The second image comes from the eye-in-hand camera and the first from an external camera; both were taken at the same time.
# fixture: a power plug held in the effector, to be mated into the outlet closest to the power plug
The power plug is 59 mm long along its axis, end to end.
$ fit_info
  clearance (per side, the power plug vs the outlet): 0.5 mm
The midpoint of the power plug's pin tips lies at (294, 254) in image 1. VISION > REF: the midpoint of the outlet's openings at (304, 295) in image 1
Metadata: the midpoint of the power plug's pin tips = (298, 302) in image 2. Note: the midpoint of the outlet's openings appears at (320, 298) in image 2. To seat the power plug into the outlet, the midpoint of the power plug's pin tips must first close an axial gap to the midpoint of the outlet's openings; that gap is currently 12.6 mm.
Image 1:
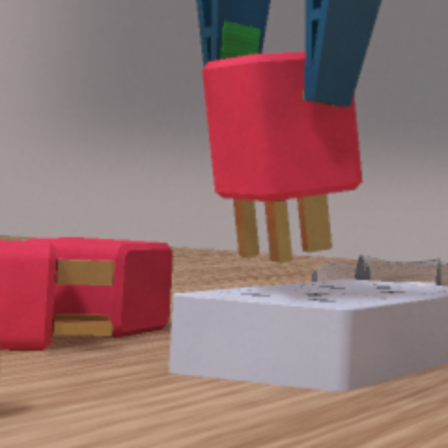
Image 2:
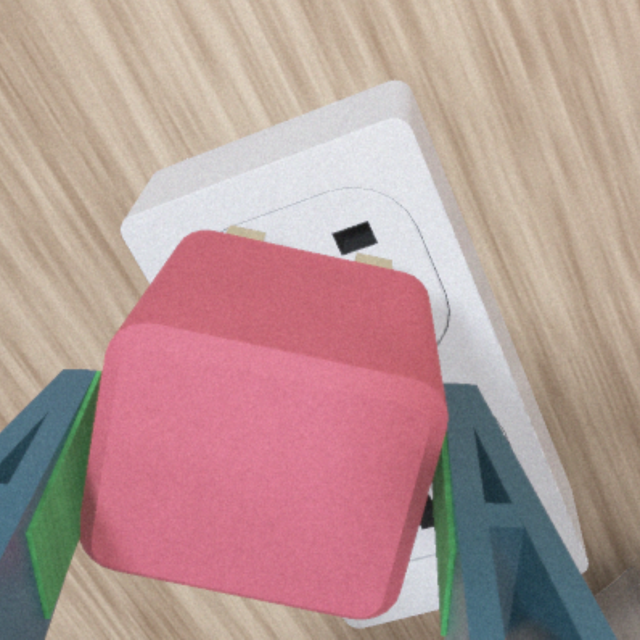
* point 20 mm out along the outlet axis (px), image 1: (307, 229)
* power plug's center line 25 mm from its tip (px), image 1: (286, 170)
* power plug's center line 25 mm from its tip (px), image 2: (284, 363)
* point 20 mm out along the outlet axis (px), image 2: (310, 358)
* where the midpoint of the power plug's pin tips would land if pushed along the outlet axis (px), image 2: (305, 268)
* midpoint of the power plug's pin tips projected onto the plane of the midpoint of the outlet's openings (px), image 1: (292, 297)
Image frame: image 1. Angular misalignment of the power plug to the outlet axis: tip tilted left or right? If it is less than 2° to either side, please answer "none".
right
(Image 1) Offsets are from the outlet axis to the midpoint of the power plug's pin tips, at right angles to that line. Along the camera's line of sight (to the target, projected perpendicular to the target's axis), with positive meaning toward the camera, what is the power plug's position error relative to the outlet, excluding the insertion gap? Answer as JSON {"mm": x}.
{"mm": 6}
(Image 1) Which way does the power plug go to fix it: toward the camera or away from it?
Away from the camera, 6 mm.
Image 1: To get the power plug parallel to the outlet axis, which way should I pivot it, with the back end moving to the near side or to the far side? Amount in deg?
5° to the far side
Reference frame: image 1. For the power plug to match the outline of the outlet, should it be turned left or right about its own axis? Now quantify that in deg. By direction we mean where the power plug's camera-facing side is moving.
35° right
